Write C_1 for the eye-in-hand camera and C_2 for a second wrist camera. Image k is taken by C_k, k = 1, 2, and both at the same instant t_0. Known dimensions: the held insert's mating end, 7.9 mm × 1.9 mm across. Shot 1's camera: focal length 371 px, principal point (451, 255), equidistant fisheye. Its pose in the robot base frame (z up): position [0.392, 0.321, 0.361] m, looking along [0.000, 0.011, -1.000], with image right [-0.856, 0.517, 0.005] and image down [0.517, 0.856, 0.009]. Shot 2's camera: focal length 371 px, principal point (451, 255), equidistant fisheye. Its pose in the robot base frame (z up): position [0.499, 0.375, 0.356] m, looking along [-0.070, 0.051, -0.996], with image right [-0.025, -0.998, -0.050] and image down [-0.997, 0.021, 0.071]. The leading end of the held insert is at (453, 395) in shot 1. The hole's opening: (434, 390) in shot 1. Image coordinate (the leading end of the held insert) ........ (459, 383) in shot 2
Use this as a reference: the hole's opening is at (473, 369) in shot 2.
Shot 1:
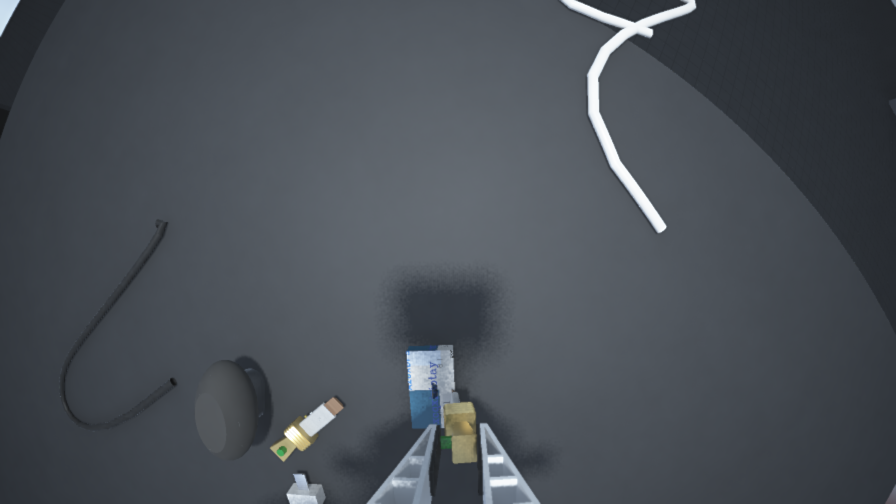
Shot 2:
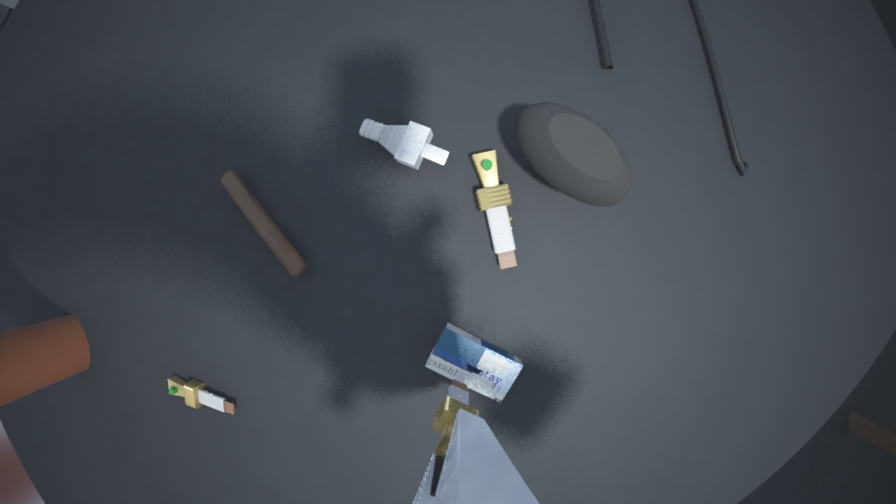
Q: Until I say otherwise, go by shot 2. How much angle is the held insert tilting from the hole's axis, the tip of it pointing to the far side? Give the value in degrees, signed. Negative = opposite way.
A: -3.5
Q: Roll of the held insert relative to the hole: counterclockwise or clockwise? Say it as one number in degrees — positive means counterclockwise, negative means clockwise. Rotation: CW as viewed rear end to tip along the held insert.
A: 0.0
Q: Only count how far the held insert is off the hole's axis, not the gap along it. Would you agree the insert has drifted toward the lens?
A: No
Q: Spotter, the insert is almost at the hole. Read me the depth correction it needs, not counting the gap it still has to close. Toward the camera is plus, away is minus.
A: +7.1 mm
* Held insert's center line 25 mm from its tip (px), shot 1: (458, 416)
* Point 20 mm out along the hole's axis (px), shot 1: (433, 407)
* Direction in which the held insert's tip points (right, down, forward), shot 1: [-0.06, 0.01, 1.00]
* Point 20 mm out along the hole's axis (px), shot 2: (473, 386)
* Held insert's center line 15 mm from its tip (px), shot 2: (458, 398)
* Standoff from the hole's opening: 1.4 mm
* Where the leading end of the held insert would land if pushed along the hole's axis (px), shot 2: (459, 382)
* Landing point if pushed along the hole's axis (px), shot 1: (453, 394)
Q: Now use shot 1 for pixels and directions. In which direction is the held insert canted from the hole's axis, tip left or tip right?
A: Left
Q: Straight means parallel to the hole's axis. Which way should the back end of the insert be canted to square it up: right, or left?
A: It should be canted left.
